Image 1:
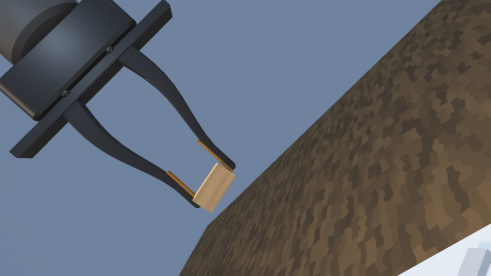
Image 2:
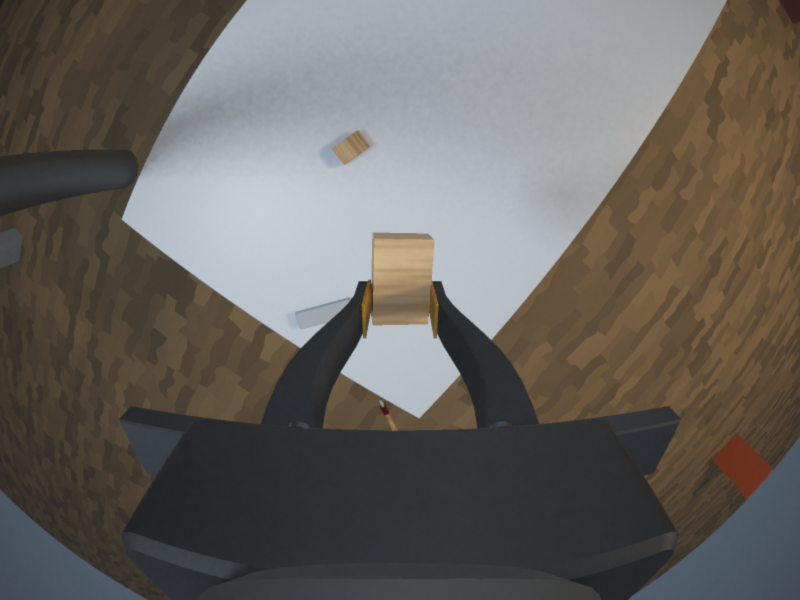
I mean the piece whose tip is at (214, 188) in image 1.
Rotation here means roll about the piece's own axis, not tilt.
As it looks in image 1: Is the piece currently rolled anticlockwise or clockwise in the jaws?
anticlockwise
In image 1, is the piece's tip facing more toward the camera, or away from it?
toward
